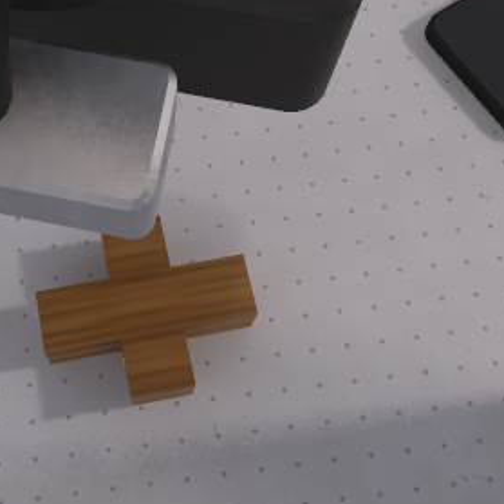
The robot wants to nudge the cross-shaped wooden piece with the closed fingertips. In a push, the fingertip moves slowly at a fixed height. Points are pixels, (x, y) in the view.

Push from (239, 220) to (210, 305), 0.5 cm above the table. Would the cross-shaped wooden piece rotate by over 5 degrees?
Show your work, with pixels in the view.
In the view, it goes mostly down.
The center of mass is at (146, 309).
The push's line passes right of the center of mass.
Pushing down, right of the center of mass, turns it clockwise.
Answer: Yes
